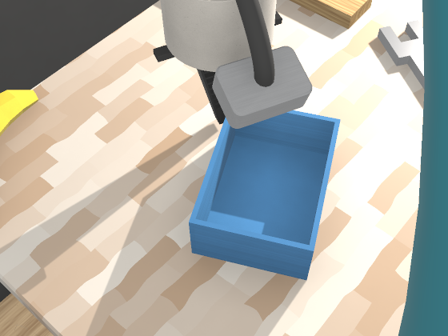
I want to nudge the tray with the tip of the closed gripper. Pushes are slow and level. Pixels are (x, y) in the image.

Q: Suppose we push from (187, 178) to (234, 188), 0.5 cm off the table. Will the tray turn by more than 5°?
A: No.
